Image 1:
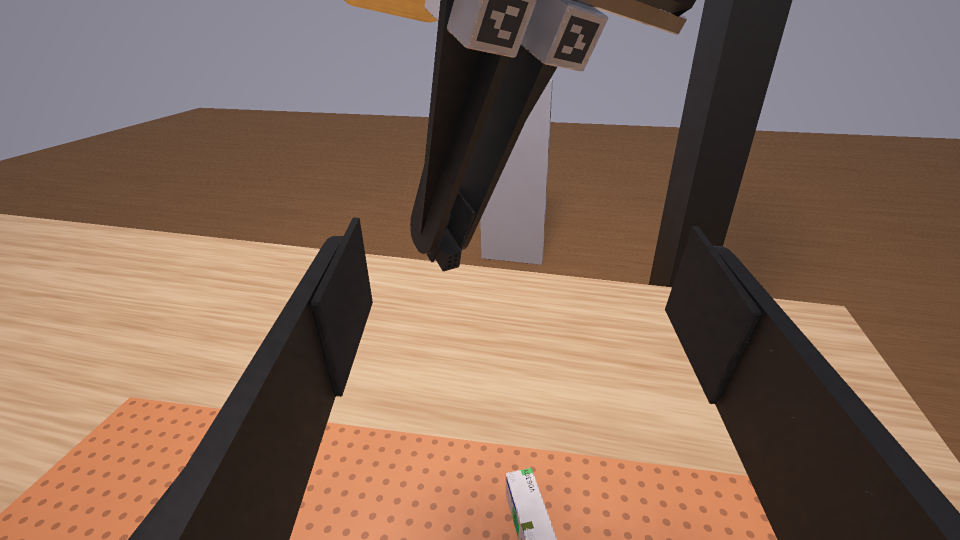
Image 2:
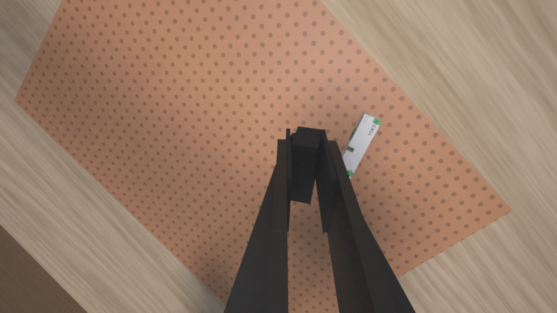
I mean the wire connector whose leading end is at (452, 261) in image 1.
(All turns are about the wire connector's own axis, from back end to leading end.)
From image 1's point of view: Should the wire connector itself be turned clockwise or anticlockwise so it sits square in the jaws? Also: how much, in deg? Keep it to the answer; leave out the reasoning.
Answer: Clockwise, 13°
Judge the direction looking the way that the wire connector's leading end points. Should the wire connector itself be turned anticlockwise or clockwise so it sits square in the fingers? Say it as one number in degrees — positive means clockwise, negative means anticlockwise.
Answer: -13
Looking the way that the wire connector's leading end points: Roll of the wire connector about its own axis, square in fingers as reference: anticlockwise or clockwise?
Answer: Clockwise
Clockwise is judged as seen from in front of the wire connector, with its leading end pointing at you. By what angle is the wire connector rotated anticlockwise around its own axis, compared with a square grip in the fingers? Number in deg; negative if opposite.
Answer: 13
